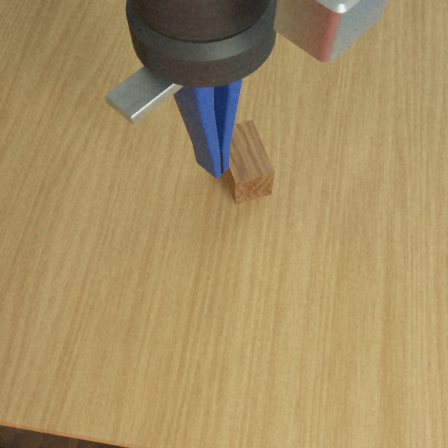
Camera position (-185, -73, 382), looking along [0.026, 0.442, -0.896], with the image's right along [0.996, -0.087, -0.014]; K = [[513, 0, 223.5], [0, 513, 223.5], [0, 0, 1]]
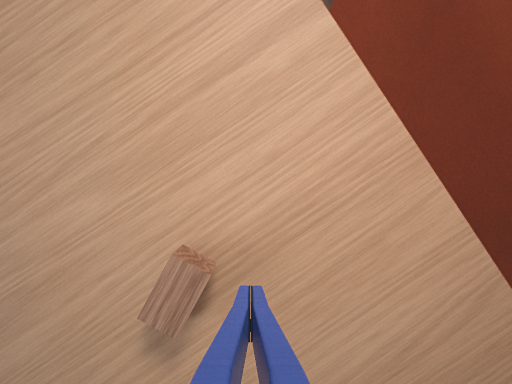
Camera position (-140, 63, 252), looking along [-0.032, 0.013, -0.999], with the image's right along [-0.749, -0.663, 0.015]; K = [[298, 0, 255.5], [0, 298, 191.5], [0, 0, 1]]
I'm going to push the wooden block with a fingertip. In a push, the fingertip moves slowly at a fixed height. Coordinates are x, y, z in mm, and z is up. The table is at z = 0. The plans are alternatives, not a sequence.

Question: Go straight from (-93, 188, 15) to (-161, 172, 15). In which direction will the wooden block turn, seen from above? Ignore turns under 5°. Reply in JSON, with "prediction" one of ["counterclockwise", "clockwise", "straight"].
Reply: {"prediction": "counterclockwise"}

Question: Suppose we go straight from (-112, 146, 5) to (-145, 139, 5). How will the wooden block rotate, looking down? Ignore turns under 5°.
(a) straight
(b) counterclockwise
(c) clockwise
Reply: c

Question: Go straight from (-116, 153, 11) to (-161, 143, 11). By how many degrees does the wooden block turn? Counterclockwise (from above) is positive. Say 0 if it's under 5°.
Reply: -56
